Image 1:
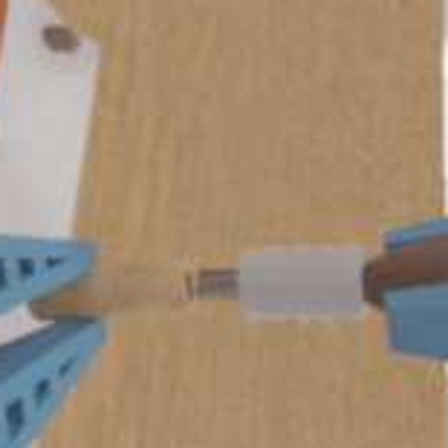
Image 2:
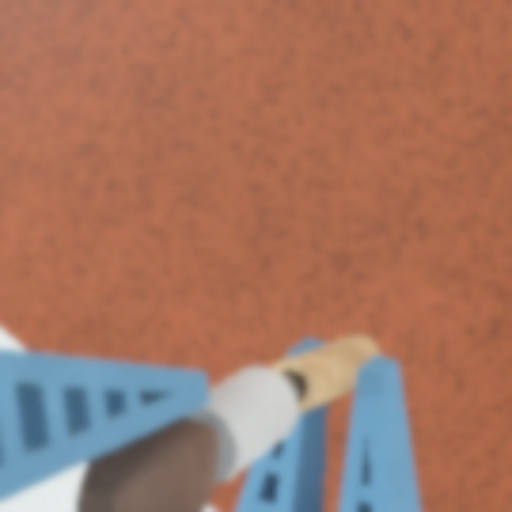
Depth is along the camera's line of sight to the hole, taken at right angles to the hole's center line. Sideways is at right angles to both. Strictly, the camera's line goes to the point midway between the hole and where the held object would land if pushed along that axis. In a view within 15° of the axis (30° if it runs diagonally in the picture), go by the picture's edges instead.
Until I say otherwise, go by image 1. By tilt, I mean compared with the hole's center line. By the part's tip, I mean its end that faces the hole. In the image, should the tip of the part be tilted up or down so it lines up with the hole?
down
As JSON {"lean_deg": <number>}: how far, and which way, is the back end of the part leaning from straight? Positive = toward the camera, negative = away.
{"lean_deg": 5}
